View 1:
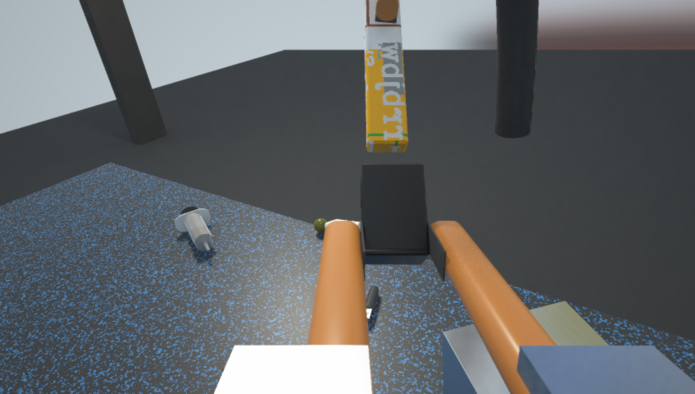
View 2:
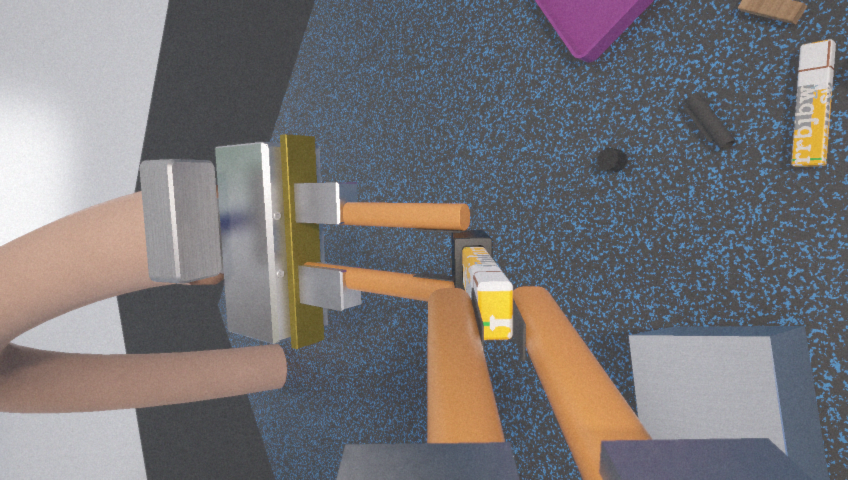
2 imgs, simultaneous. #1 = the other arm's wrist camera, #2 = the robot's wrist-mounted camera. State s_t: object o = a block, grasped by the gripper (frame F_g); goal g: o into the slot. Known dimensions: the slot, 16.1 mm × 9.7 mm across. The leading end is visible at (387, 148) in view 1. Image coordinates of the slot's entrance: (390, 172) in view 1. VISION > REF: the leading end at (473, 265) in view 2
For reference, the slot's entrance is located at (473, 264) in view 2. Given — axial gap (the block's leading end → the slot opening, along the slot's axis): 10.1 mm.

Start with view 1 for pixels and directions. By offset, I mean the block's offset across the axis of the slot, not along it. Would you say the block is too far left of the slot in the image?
Yes
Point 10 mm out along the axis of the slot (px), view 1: (389, 149)
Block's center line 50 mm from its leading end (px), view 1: (383, 43)
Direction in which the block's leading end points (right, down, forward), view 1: [0.00, 0.93, -0.36]
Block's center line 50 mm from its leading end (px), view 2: (487, 293)
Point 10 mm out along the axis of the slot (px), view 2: (475, 268)
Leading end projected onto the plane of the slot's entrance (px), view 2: (472, 261)
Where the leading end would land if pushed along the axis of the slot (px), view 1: (388, 172)
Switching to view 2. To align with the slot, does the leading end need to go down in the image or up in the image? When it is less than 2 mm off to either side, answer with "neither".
neither
